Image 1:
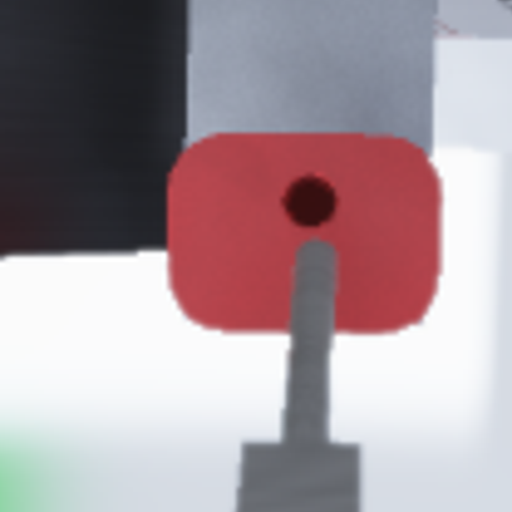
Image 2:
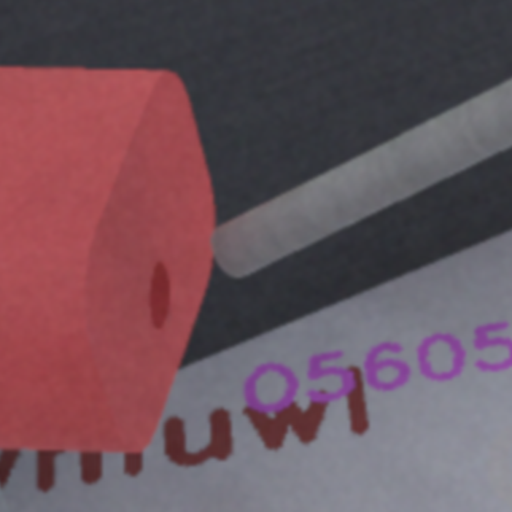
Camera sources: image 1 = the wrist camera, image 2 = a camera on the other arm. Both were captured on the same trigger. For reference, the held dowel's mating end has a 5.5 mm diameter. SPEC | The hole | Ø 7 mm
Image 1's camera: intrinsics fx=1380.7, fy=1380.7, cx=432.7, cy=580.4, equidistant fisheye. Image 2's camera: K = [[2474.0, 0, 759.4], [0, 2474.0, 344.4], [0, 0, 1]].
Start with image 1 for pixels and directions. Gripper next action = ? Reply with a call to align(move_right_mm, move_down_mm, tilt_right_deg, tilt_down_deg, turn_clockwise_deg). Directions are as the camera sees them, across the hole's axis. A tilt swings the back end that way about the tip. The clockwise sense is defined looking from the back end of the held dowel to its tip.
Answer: align(-0.7, -7.4, 2, -31, 0)
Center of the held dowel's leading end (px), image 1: (316, 257)
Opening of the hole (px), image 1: (310, 201)
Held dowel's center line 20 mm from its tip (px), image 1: (310, 348)
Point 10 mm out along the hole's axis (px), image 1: (309, 199)
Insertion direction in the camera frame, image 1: [-0.08, -0.26, 0.96]
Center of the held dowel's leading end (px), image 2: (229, 251)
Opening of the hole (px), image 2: (162, 295)
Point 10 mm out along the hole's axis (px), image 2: (258, 298)
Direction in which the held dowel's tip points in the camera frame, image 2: [-0.83, 0.35, 0.42]
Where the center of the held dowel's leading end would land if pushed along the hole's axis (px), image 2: (144, 249)
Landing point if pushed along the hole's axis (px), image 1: (316, 255)

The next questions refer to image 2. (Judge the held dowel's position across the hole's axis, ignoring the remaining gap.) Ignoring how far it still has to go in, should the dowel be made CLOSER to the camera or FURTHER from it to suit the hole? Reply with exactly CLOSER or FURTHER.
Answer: FURTHER

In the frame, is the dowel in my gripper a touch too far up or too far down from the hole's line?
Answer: up
